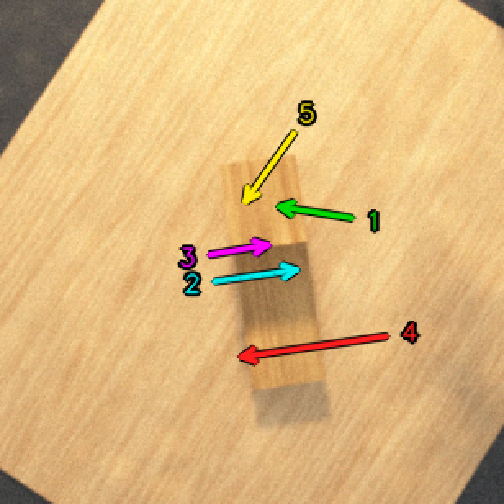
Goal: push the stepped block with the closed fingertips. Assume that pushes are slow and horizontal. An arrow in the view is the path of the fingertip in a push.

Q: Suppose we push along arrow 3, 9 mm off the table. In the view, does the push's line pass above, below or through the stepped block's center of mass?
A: Through it

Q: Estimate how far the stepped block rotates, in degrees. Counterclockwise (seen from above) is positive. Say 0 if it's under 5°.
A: 0
